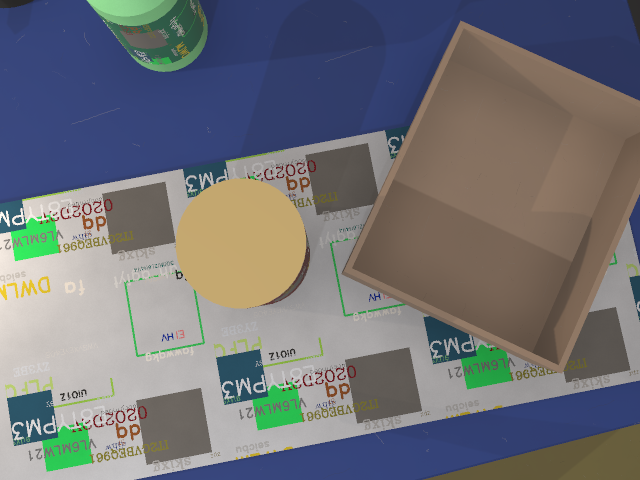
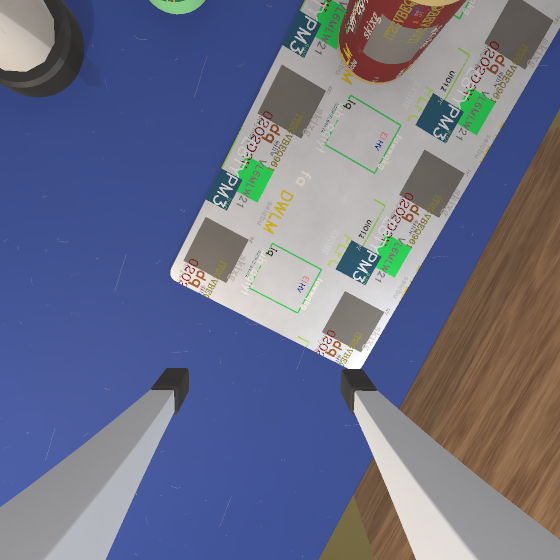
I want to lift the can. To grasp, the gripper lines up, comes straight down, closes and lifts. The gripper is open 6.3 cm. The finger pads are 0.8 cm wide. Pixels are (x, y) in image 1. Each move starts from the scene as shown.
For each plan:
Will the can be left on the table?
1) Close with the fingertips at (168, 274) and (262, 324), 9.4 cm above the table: Yes.
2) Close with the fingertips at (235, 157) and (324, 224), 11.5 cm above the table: Yes.
